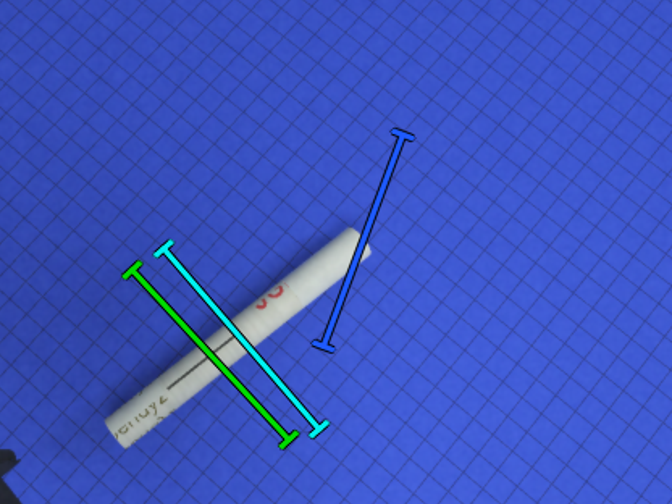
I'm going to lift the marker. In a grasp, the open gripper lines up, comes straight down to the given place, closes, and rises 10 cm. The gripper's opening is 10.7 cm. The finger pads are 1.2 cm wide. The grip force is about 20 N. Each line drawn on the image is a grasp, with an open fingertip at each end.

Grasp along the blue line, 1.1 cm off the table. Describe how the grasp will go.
A finger catches its edge, and pushes it aside.
